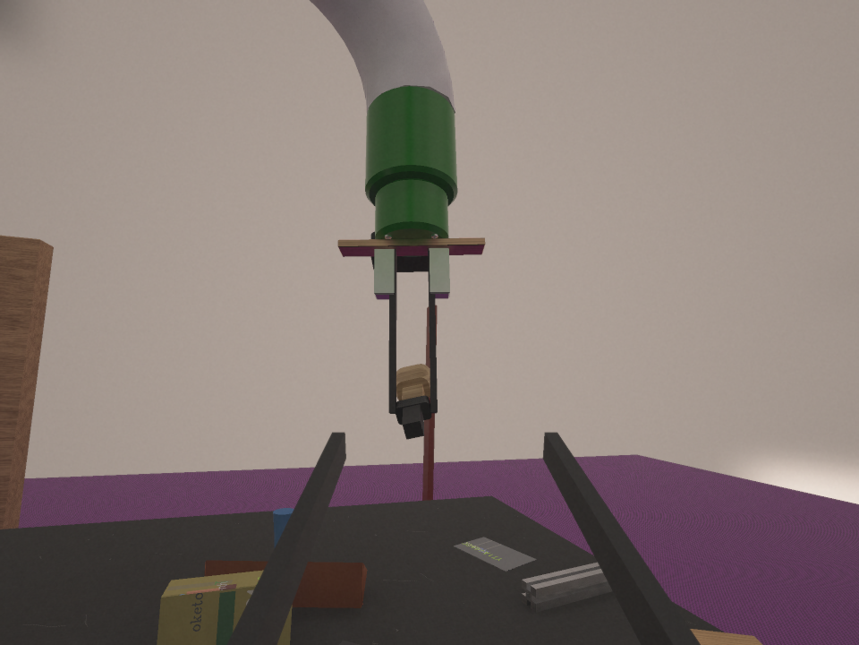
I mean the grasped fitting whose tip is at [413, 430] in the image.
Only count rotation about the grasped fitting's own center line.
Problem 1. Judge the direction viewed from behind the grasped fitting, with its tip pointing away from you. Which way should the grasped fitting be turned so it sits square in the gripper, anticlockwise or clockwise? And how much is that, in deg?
anticlockwise, 11.6 degrees

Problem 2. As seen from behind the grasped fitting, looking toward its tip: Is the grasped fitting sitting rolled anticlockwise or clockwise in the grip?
clockwise
